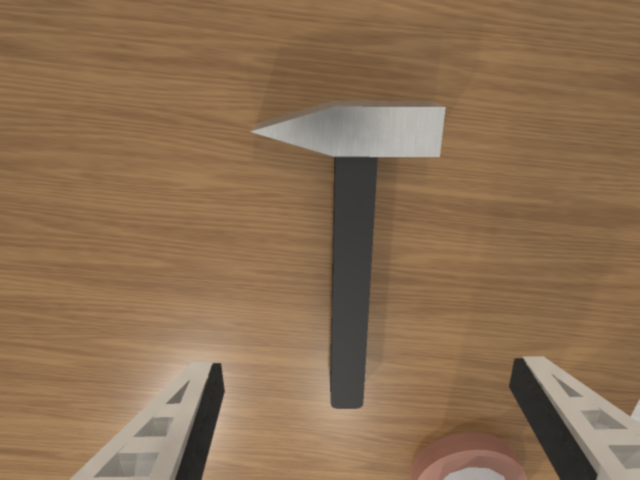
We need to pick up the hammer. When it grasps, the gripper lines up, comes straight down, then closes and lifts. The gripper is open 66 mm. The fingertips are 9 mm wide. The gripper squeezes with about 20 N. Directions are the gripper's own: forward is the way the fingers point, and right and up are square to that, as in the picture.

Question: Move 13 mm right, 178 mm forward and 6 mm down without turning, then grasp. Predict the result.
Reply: It's held firmly, and lifts cleanly.
